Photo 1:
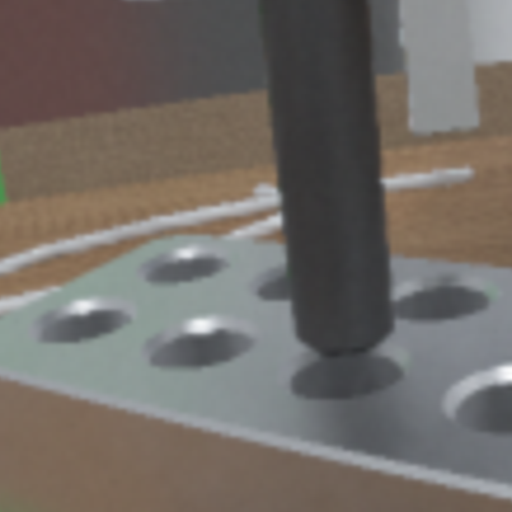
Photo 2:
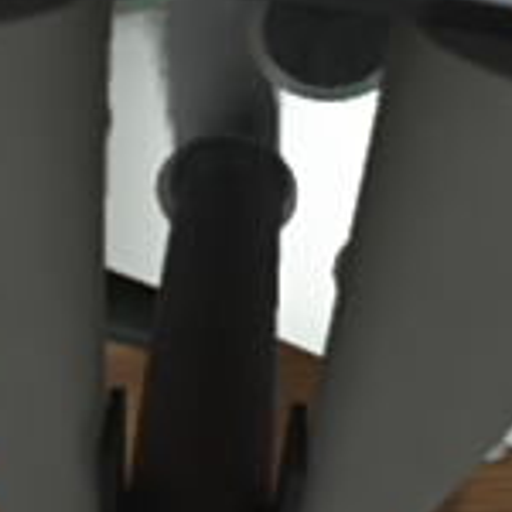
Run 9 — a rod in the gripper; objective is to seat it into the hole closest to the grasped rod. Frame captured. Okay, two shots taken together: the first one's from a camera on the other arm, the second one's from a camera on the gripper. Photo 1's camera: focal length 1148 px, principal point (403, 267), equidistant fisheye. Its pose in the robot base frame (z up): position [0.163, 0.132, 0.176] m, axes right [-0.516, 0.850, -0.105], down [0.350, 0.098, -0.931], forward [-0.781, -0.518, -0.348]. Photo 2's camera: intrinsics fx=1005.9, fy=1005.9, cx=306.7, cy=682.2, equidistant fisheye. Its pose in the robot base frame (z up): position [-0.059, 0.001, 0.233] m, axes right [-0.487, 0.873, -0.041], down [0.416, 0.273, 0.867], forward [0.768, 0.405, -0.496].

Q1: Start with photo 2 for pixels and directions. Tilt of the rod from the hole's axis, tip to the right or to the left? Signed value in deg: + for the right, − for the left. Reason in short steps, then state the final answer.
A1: Tip at (228, 205)
50 mm back along its center line: (204, 440)
If it were straight, that would be at (188, 435)
The difference has a component of 15.9 px to the right
At about 8.41 px/mm, that's 15.9 / 8.41 = 1.9 mm
Its rear end leans asin(1.9 / 50) = 2° that way, so its tip points to the left
Answer: -2
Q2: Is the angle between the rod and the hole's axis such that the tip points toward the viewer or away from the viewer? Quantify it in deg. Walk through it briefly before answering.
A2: Tip at (228, 205)
50 mm back along its center line: (204, 440)
If it were straight, that would be at (188, 435)
The difference has a component of 2.5 px away from the viewer
At about 5.71 px/mm, that's 2.5 / 5.71 = 0.4 mm
Its rear end leans asin(0.4 / 50) = 0° that way
Answer: 0°
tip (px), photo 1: (345, 339)
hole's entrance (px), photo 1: (344, 368)
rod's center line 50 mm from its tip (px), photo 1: (317, 37)
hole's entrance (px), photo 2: (227, 193)
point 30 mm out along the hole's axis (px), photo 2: (205, 310)
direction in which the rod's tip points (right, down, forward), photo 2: [0.01, -0.88, 0.48]
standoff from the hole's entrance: 4.9 mm
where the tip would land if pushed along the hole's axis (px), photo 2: (231, 188)
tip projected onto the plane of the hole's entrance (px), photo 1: (349, 365)
